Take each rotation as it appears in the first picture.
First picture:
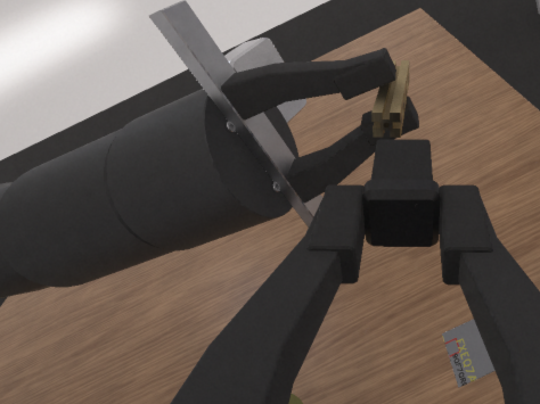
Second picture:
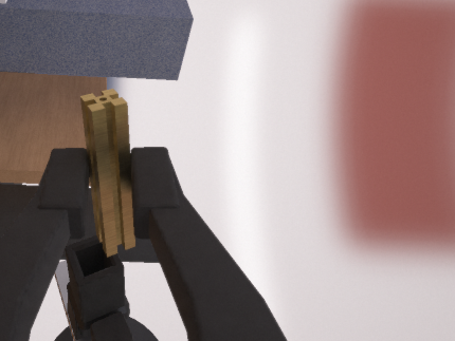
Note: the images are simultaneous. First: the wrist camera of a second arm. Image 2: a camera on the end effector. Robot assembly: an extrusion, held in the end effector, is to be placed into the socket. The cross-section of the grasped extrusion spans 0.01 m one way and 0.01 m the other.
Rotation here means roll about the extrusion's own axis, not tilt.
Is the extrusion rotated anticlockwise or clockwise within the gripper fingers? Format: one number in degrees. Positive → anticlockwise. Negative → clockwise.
-22.7

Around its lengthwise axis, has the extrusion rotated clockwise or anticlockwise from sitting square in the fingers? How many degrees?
clockwise, 22.7°

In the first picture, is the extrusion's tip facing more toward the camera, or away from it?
toward
